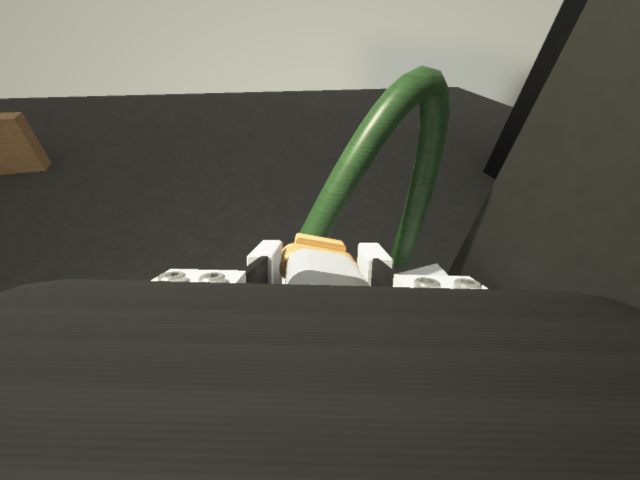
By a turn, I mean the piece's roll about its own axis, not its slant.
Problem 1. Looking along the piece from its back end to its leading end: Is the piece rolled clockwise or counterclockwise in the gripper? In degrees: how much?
10 deg clockwise
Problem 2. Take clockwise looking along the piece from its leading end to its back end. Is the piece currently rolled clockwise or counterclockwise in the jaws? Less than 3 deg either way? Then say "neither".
counterclockwise
